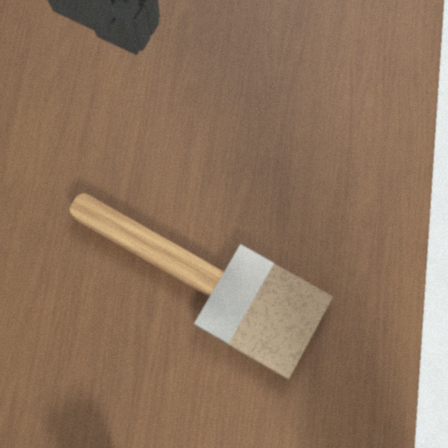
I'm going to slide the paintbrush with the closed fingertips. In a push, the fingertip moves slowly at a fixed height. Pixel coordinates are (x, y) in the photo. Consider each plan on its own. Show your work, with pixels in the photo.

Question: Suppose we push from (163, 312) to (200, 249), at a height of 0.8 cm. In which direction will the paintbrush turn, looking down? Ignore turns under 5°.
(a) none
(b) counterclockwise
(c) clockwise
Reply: Center of mass: (220, 286)
Looking along the push, its line passes 2.4 cm left of the center of mass.
Pushing on the left turns it clockwise.
Answer: c

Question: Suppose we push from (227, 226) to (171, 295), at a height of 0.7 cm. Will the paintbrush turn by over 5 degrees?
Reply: Center of mass: (220, 286)
Looking along the push, its line passes 2.2 cm right of the center of mass.
Pushing on the right turns it counterclockwise.
Answer: Yes

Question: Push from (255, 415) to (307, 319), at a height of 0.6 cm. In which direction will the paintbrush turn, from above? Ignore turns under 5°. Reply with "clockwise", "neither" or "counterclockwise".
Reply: Center of mass: (220, 286)
Looking along the push, its line passes 6.1 cm right of the center of mass.
Pushing on the right turns it counterclockwise.
Answer: counterclockwise

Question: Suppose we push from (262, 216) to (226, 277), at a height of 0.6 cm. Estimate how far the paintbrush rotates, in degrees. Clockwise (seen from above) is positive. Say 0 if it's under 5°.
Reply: Center of mass: (220, 286)
The line of the push goes through the center of mass.
That leaves almost no lever to turn it.
Answer: 0

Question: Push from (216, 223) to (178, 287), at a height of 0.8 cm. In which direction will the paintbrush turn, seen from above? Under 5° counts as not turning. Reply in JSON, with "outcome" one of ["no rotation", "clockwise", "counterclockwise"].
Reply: Center of mass: (220, 286)
Looking along the push, its line passes 2.4 cm right of the center of mass.
Pushing on the right turns it counterclockwise.
Answer: {"outcome": "counterclockwise"}

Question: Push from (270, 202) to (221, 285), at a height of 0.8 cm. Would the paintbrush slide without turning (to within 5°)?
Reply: Center of mass: (220, 286)
The line of the push goes through the center of mass.
That leaves almost no lever to turn it.
Answer: Yes.

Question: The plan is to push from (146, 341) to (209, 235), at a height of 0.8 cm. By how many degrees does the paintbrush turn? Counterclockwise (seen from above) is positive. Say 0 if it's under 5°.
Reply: Center of mass: (220, 286)
Looking along the push, its line passes 2.4 cm left of the center of mass.
Pushing on the left turns it clockwise.
Answer: -32

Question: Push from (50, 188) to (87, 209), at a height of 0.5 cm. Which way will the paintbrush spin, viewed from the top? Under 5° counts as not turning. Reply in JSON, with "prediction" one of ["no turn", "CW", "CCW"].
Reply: Center of mass: (220, 286)
Looking along the push, its line passes 0.1 cm left of the center of mass.
That leaves almost no lever to turn it.
Answer: {"prediction": "no turn"}
